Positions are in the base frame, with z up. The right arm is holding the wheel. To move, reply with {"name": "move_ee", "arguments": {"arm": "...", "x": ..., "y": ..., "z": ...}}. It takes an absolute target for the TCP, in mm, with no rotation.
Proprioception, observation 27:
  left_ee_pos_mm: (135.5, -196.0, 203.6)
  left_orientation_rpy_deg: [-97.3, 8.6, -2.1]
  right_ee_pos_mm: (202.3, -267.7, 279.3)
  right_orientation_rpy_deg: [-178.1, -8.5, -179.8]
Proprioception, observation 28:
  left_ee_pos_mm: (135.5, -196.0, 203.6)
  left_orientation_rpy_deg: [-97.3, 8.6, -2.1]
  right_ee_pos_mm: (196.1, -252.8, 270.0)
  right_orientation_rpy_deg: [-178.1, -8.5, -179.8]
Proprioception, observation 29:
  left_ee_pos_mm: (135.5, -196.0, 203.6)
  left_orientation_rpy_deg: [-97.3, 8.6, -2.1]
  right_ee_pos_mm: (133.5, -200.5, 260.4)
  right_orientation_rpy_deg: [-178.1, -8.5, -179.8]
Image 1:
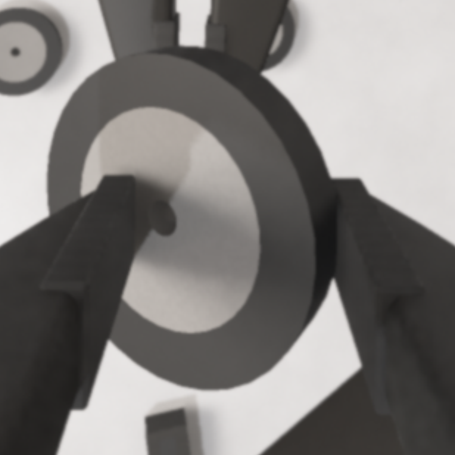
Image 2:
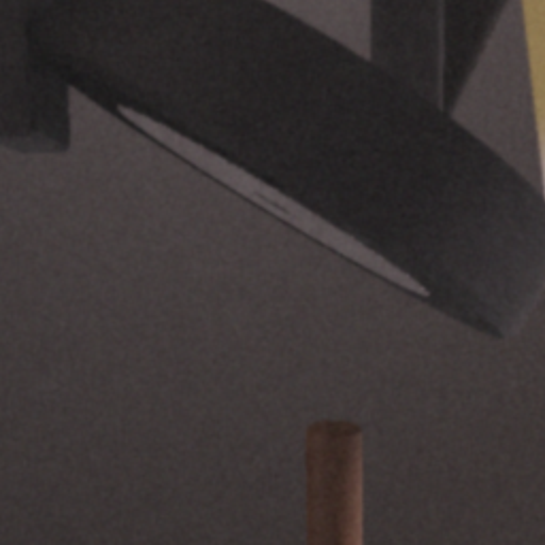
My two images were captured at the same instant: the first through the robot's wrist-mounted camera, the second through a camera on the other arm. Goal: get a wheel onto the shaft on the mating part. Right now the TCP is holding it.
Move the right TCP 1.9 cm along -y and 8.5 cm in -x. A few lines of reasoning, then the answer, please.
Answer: Now at (133.5, -200.5, 260.4)
Move by (-85.0, -19.0, 0.0)
x: 133.5 - 85.0 = 48.5
y: -200.5 - 19.0 = -219.5
z: 260.4 + 0.0 = 260.4
Answer: {"name": "move_ee", "arguments": {"arm": "right", "x": 48.5, "y": -219.5, "z": 260.4}}

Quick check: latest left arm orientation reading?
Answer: [-97.3, 8.6, -2.1]

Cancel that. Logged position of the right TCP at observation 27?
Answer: (202.3, -267.7, 279.3)
